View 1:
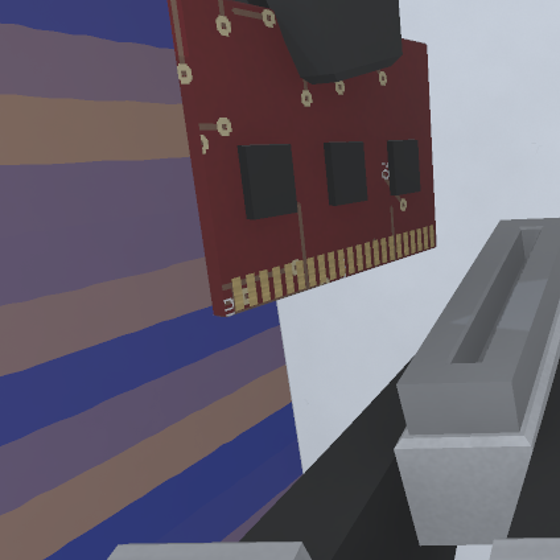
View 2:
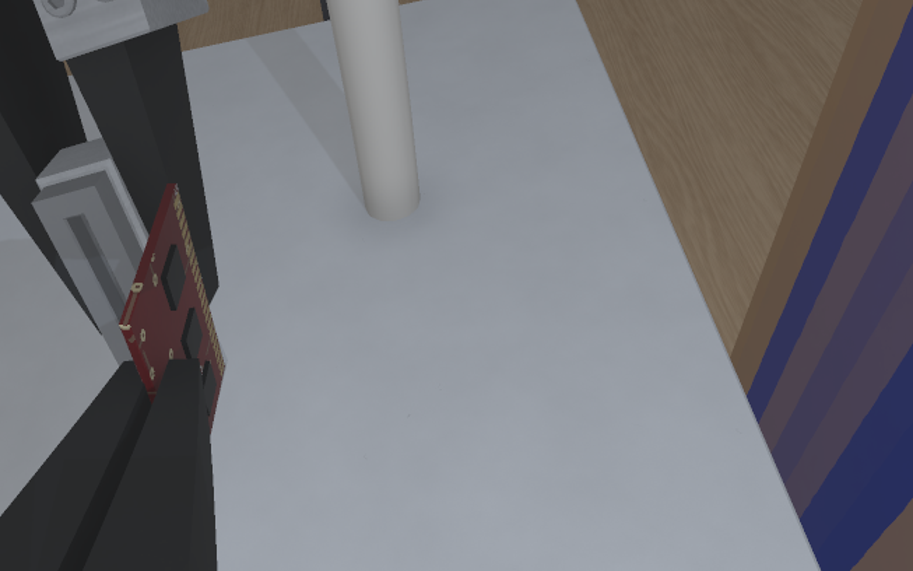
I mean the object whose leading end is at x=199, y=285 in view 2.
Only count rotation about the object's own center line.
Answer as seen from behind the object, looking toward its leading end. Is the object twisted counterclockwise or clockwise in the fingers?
Counterclockwise
